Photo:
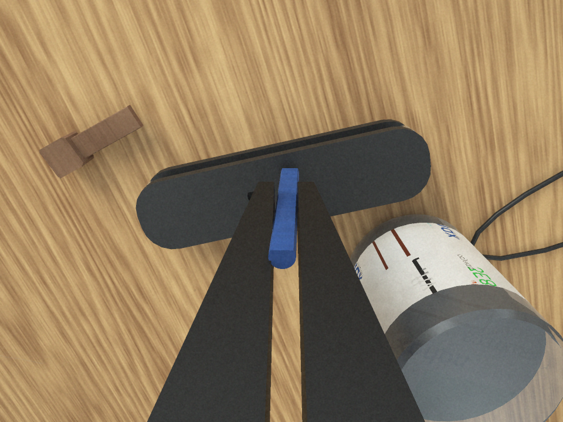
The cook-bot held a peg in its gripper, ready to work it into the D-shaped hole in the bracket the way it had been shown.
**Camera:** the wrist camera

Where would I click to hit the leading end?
[290, 173]
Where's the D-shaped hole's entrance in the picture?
[256, 195]
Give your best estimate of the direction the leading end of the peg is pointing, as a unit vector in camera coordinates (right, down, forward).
[0.04, -0.42, 0.91]
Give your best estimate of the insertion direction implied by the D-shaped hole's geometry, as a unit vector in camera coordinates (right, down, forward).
[-0.04, -0.38, 0.93]
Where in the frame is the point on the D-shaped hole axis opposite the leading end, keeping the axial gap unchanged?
[256, 198]
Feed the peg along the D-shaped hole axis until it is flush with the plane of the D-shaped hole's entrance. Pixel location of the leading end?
[289, 171]
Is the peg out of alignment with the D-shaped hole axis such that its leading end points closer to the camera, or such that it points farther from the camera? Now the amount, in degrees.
2 deg closer
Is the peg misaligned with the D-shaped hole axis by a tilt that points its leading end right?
yes
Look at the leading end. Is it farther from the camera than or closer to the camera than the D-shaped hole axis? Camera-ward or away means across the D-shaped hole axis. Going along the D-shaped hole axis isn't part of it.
closer
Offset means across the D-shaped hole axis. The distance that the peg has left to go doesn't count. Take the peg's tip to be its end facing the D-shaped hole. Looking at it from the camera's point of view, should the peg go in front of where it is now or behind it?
behind
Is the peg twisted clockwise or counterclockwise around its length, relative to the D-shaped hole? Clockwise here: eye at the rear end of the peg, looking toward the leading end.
clockwise
